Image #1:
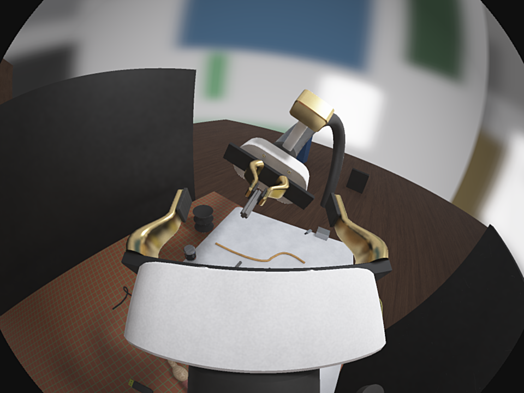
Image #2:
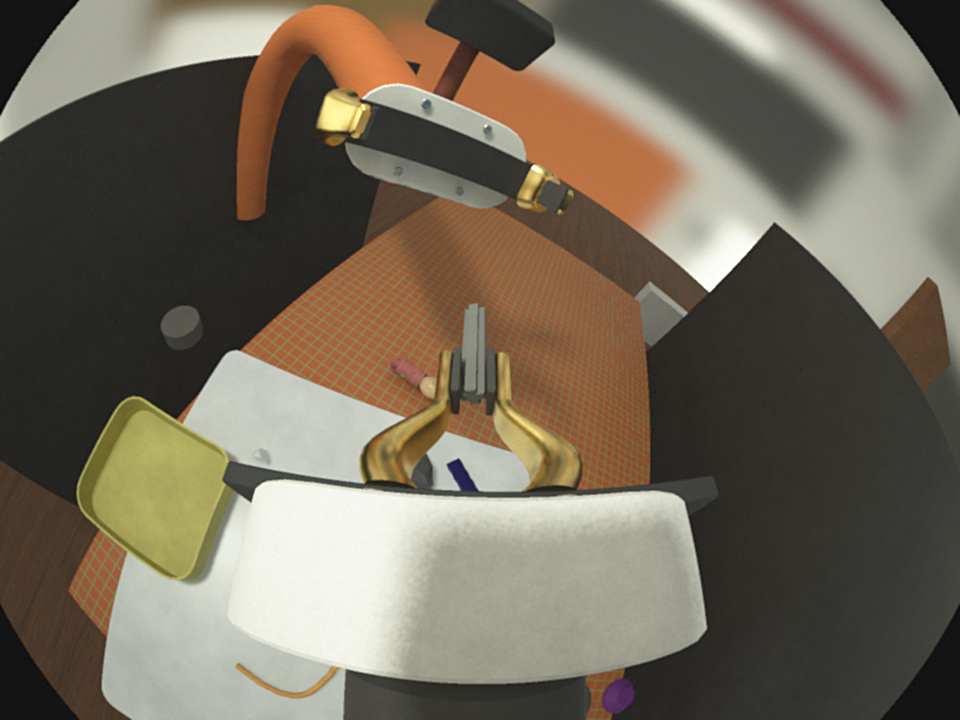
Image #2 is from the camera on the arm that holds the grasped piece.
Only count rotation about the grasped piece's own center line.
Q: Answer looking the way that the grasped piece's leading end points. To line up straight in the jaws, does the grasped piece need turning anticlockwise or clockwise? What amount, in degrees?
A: Clockwise, 14 deg
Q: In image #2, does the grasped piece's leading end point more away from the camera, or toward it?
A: Away
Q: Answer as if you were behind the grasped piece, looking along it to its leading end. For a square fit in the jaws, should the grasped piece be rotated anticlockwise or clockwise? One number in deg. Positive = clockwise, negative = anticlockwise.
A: 14
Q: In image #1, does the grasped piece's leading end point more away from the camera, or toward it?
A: Toward
